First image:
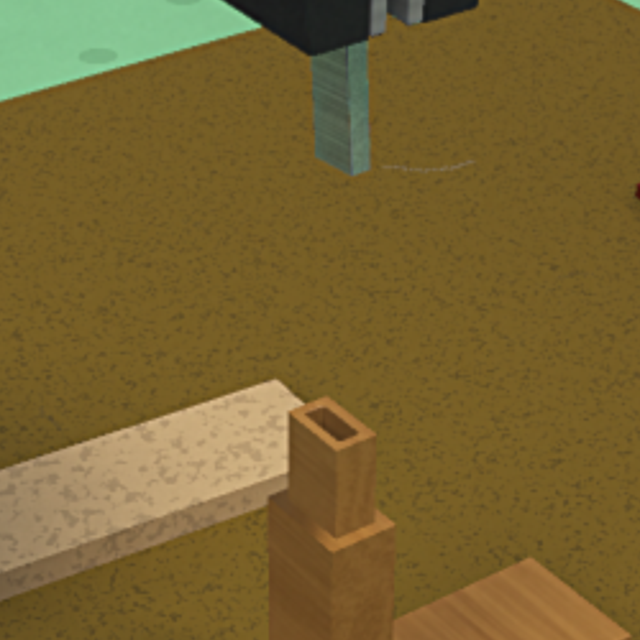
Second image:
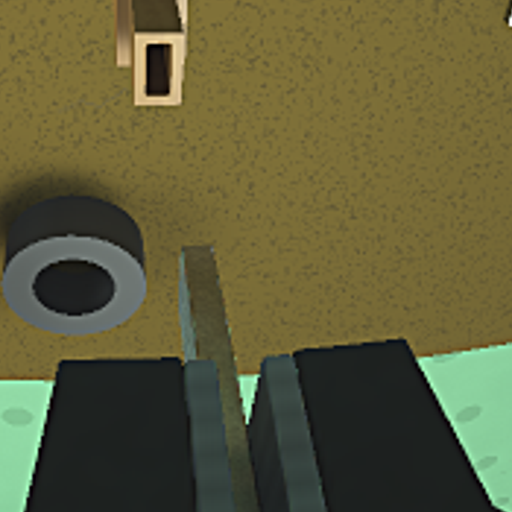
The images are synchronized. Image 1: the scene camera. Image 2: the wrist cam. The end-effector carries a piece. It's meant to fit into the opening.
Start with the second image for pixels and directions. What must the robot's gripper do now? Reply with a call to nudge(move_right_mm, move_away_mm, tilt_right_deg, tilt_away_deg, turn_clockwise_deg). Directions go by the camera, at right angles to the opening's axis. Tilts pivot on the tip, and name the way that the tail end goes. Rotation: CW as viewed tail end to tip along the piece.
nudge(-0.8, -0.7, -1, 4, 0)
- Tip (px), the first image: (342, 162)
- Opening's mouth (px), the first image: (331, 422)
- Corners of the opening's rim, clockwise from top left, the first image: (303, 413), (324, 404), (360, 433), (339, 441)
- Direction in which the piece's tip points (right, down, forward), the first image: [0.06, 0.87, 0.48]
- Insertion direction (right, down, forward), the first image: [0.02, 0.84, 0.54]
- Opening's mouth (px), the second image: (158, 70)
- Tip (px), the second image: (195, 275)
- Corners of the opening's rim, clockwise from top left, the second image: (146, 44), (172, 43), (170, 95), (145, 95)
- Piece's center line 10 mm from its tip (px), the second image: (206, 348)
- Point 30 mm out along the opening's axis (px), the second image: (178, 217)
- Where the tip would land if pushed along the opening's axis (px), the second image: (165, 73)
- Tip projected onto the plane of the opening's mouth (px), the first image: (340, 422)
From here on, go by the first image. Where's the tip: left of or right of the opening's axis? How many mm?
Right, 1.1 mm
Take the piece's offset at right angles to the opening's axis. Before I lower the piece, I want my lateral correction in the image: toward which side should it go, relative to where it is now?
The left.
